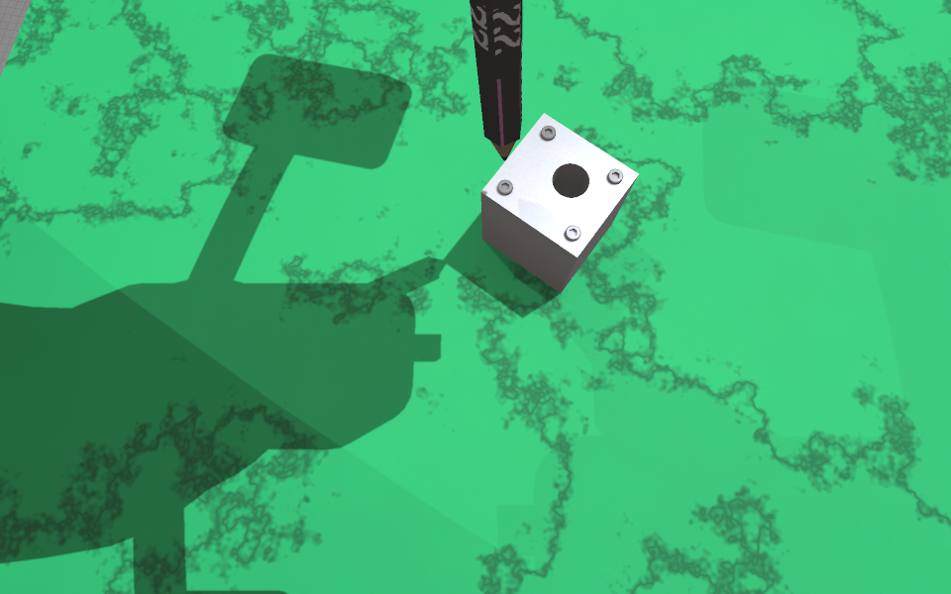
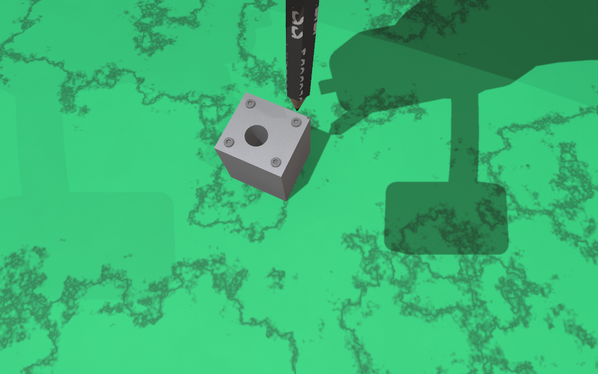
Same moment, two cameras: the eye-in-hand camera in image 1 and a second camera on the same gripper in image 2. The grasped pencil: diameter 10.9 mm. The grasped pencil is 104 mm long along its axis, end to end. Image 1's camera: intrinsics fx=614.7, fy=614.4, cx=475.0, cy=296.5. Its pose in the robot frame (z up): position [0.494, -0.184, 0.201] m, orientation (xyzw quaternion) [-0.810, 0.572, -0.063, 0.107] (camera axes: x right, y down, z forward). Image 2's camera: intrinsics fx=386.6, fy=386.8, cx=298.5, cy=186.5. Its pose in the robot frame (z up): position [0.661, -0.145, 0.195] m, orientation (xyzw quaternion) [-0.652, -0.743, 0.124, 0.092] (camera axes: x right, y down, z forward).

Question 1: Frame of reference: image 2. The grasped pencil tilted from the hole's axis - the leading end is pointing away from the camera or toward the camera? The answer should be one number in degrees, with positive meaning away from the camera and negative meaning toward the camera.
0.7

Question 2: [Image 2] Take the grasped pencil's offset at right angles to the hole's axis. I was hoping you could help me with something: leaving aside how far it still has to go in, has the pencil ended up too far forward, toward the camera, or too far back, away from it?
back

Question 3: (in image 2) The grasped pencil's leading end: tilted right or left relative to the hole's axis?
Left

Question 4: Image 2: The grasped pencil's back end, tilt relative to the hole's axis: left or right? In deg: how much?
2.9 degrees right
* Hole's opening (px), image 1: [570, 180]
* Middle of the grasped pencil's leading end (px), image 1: [504, 159]
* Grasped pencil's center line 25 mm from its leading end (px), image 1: [502, 112]
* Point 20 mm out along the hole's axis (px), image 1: [580, 150]
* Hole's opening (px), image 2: [256, 135]
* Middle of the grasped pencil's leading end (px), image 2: [297, 109]
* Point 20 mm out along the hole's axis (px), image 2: [250, 116]
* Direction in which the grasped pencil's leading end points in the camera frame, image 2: [-0.03, 0.30, 0.95]
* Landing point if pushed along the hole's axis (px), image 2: [298, 126]
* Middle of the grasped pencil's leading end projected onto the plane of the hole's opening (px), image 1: [503, 182]

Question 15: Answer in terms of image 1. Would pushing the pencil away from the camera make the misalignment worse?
No

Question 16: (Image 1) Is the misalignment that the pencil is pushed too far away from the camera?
No
